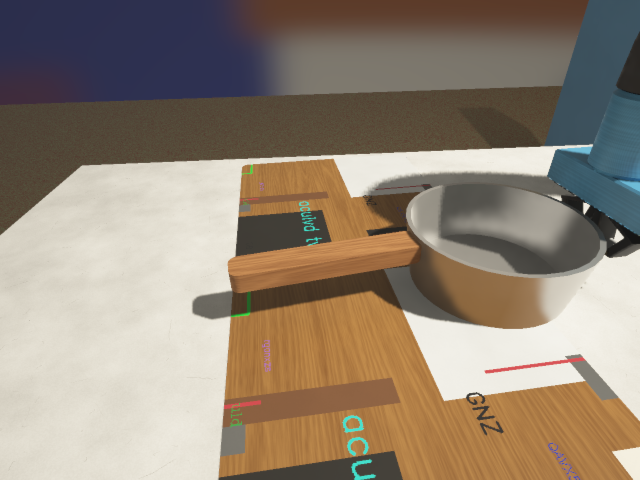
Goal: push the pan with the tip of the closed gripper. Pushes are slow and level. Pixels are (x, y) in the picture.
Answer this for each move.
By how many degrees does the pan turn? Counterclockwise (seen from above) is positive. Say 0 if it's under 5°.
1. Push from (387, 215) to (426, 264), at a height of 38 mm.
28
